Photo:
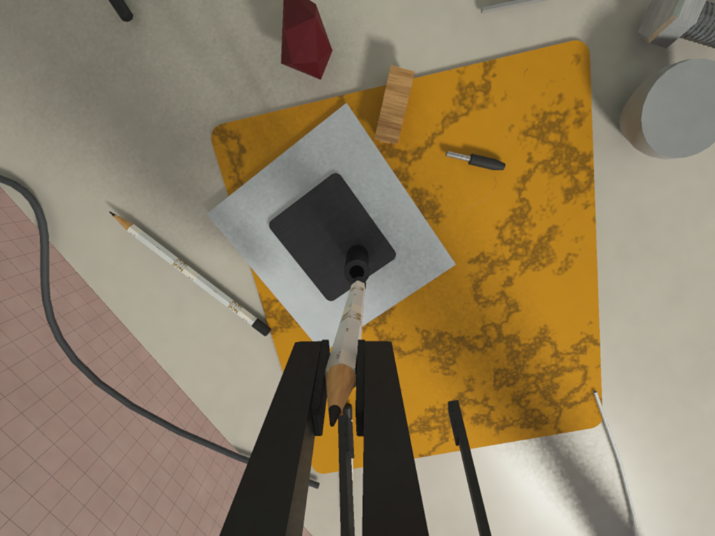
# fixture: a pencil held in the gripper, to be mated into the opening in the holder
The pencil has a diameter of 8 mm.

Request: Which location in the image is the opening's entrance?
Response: (356, 272)
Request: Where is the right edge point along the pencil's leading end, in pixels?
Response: (364, 283)
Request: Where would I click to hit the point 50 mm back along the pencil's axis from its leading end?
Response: (355, 301)
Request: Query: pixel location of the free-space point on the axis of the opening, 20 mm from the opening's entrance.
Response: (356, 282)
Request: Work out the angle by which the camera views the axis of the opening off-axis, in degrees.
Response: 17 degrees
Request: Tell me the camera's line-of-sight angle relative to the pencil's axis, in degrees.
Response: 10 degrees
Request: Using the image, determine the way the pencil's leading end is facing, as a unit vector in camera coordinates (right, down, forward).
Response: [0.03, -0.12, 0.99]
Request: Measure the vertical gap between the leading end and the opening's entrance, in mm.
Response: 21 mm
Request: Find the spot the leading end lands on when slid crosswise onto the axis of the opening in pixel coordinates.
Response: (356, 282)
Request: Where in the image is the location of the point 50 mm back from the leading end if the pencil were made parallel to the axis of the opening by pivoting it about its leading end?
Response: (358, 318)
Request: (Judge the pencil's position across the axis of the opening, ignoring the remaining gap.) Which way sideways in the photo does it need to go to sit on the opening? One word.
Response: left
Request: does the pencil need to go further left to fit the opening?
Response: yes
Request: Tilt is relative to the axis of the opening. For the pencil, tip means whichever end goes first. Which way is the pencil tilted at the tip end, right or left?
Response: Right
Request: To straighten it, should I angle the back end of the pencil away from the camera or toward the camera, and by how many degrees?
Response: Away from the camera, 9 degrees
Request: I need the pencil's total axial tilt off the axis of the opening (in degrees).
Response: 9 degrees
